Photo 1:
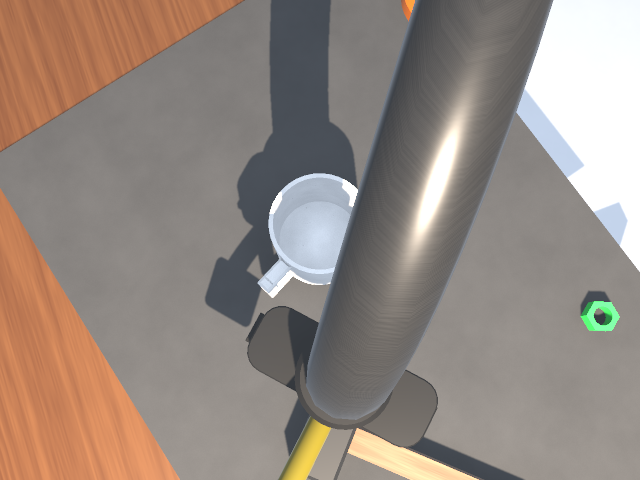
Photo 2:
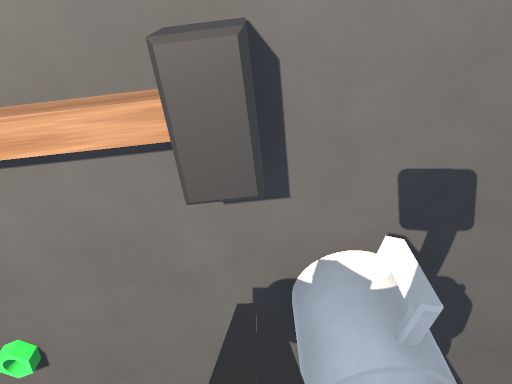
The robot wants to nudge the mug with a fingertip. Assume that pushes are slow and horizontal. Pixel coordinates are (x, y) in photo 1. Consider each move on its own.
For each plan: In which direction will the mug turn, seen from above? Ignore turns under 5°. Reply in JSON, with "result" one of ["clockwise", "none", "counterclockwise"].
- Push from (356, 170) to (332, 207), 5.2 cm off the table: {"result": "none"}
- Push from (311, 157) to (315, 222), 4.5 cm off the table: {"result": "none"}
